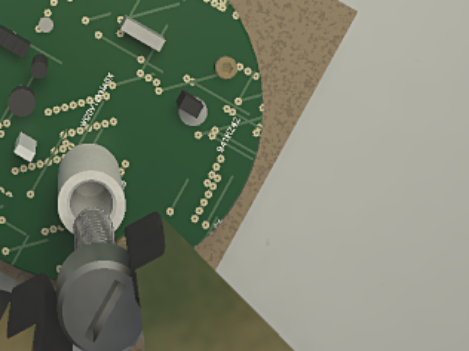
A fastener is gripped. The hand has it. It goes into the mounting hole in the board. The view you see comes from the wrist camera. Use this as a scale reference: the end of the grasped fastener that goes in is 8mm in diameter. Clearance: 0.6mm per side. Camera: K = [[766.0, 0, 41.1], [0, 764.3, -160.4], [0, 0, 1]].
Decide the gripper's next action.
It's lined up and straight, so guide it straight in.
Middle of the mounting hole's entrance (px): [91, 204]
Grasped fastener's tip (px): [93, 226]
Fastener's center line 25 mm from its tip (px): [102, 297]
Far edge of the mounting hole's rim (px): [93, 227]
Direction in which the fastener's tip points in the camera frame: [0.00, 0.04, 1.00]
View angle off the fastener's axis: 25°
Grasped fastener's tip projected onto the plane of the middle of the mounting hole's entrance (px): [91, 205]
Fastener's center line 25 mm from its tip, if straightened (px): [98, 295]
